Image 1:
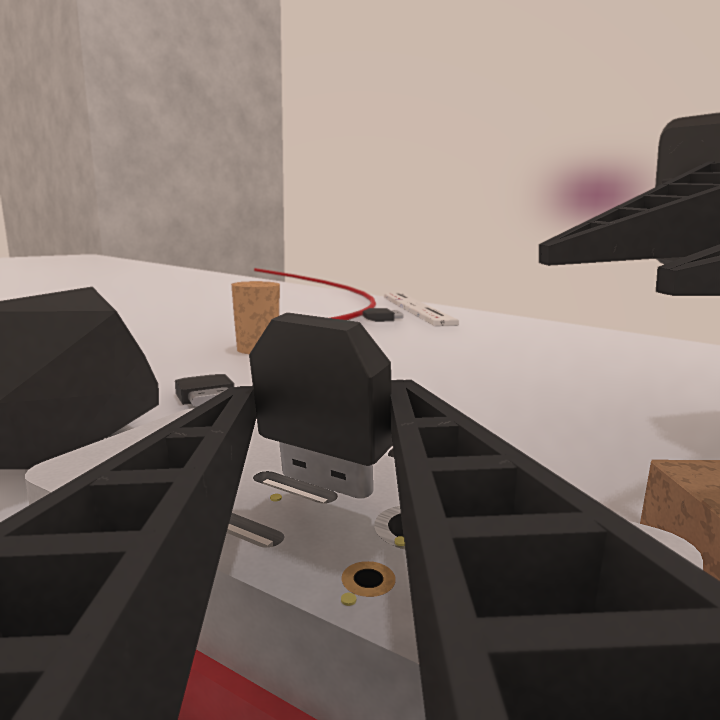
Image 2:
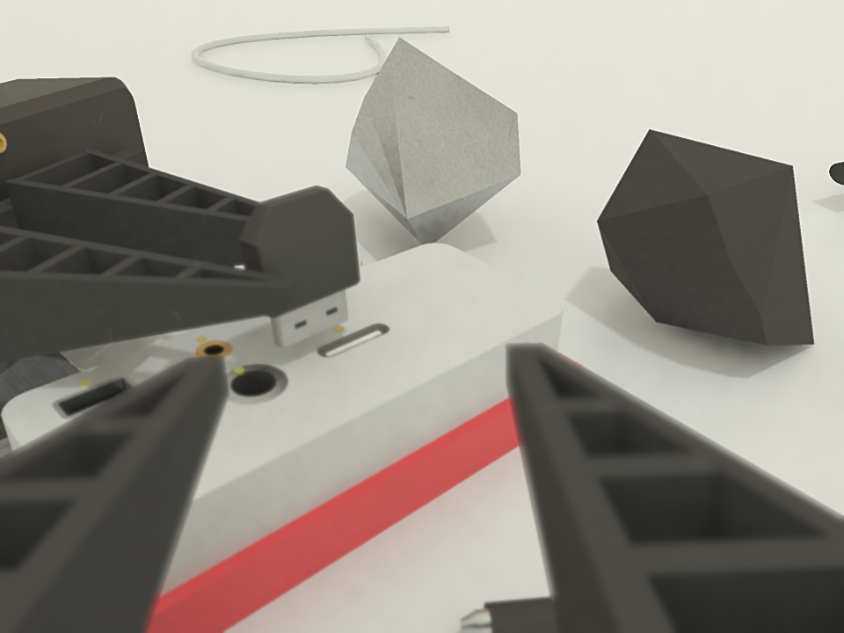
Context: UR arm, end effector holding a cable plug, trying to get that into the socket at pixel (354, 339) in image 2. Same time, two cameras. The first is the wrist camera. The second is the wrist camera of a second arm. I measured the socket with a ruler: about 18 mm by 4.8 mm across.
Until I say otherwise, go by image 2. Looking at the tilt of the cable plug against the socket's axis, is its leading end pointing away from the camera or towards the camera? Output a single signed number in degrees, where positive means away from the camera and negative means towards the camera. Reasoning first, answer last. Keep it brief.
If it were straight, the cable plug would be seen about 58° from end-on
It's seen about 64° from end-on
Its top leans 64 - 58 = 6° away from the camera, so its leading end points towards the camera
Final answer: -6
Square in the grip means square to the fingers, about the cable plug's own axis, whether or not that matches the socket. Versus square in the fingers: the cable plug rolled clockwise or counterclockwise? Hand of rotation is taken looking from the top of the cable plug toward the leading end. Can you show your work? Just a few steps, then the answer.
Across its leading end, its midline runs from [277, 346] to [346, 316]
Square in the fingers, that would run from [294, 351] to [329, 312]
So it's rolled about 30° clockwise
Final answer: clockwise
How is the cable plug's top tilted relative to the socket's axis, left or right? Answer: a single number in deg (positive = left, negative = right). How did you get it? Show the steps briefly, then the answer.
Leading end at [312, 331]
20 mm back along its center line: [299, 237]
If it were straight, that would be at [307, 241]
The difference has a component of 8.3 px left
At about 5.31 px/mm, that's 8.3 / 5.31 = 1.6 mm
Its top leans asin(1.6 / 20) = 5° that way, so its leading end points right
Final answer: 5
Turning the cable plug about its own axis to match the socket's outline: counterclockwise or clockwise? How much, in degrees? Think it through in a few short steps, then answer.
Across its leading end, its midline runs from [277, 346] to [346, 316]
Matched to the socket, that would run from [276, 346] to [346, 316]
So it's rolled about 1° counterclockwise
Final answer: clockwise, 1 degree
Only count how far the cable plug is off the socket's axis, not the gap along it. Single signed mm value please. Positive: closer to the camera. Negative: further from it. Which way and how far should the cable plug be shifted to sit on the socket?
-3.1
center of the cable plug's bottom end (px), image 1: [326, 481]
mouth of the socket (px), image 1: [294, 486]
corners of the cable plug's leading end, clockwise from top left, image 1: [278, 475], [292, 463], [377, 488], [365, 502]
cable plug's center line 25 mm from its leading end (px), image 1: [316, 342]
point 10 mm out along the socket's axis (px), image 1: [293, 435]
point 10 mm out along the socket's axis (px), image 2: [353, 298]
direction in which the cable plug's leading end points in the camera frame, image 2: [0.06, 0.90, 0.43]
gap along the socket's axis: 4.5 mm
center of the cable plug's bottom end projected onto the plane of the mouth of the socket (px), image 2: [313, 349]
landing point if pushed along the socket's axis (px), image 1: [326, 505]
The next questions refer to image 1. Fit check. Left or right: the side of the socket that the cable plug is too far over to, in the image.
Right
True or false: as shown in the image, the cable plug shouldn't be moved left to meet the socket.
False
